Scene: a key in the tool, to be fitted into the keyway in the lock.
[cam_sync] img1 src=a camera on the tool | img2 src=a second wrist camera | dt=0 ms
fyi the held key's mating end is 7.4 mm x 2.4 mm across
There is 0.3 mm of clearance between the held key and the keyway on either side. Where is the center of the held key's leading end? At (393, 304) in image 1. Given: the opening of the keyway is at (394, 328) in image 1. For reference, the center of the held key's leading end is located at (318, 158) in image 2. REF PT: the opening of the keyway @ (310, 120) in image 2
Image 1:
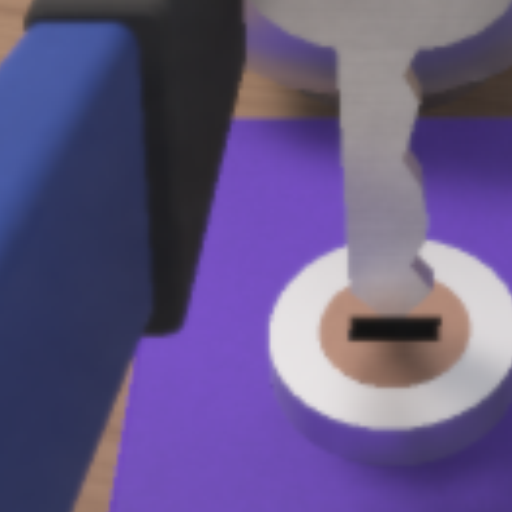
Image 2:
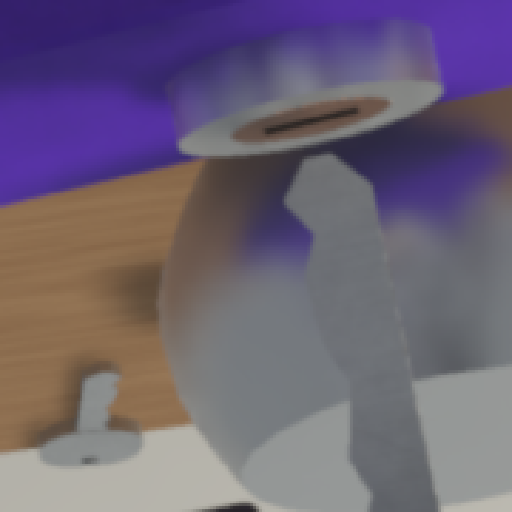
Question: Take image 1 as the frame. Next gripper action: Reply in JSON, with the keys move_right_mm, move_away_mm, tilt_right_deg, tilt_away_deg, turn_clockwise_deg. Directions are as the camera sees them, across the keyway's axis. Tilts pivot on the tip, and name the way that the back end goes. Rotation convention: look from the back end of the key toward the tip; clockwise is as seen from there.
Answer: {"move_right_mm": 0.0, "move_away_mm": 0.1, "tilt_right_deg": 0, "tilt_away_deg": 0, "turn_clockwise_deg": 0}
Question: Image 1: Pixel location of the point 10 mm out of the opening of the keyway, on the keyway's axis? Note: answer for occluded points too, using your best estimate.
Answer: (392, 249)
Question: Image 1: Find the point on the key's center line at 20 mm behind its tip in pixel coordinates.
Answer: (388, 136)
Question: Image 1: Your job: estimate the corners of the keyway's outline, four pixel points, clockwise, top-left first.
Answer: (349, 315), (440, 315), (440, 342), (348, 342)
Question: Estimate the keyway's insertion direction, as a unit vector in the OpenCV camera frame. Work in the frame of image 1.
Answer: [0.00, 0.82, 0.57]
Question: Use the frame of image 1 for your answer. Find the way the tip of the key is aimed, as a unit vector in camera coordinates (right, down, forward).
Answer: [0.00, 0.82, 0.57]
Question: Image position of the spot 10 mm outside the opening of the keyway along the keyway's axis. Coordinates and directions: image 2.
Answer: (336, 240)
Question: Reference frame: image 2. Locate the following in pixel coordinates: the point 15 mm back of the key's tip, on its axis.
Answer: (357, 337)
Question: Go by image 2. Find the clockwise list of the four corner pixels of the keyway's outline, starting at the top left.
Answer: (260, 128), (357, 105), (360, 112), (266, 134)
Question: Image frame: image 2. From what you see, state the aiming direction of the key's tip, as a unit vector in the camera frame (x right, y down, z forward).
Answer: [-0.21, -0.98, -0.02]
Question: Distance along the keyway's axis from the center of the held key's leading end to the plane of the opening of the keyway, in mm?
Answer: 3 mm
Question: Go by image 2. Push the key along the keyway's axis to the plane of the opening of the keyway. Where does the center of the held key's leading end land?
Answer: (310, 120)
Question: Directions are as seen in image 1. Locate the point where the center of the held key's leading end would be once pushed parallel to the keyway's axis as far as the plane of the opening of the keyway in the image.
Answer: (394, 330)
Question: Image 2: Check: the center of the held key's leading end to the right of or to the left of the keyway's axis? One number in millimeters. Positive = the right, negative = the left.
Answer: 0
